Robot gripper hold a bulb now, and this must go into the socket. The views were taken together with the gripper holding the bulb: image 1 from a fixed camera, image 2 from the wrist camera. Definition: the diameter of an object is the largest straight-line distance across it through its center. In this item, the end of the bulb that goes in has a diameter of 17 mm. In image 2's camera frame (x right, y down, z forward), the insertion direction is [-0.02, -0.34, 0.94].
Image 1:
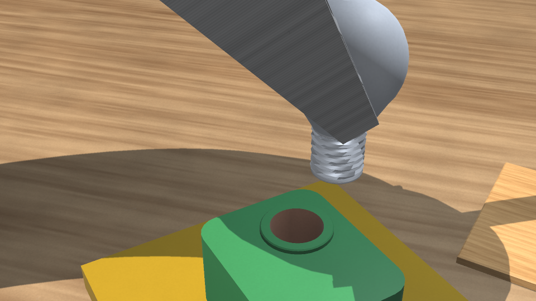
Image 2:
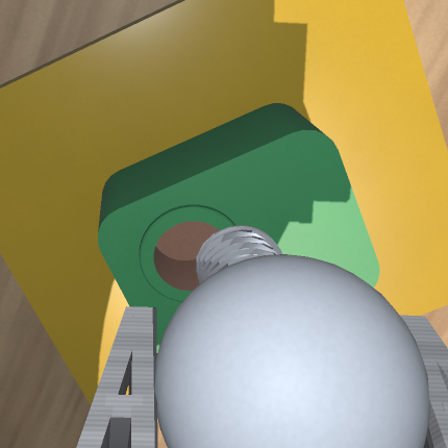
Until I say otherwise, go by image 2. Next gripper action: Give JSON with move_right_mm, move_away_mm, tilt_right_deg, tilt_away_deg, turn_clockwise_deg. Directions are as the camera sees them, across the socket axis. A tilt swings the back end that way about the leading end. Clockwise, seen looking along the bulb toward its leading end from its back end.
{"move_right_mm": -9.1, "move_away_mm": 9.0, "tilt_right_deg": 0, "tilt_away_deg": 0, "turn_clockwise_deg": 0}
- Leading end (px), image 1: (336, 169)
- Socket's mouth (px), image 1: (296, 225)
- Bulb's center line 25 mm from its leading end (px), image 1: (341, 99)
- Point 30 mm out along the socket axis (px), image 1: (298, 152)
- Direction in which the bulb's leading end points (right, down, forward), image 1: [0.00, 0.84, 0.54]
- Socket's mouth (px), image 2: (192, 256)
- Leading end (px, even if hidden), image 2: (238, 263)
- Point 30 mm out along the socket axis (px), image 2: (207, 323)
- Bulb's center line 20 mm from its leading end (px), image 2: (258, 316)
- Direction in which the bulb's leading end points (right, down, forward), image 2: [-0.02, -0.34, 0.94]
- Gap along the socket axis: 26.5 mm
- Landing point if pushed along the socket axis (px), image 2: (219, 213)
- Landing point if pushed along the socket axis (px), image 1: (332, 234)
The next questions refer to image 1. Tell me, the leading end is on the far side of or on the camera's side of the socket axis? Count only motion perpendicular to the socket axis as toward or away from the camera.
Camera's side
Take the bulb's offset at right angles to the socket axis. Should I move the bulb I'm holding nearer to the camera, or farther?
I should move it farther.
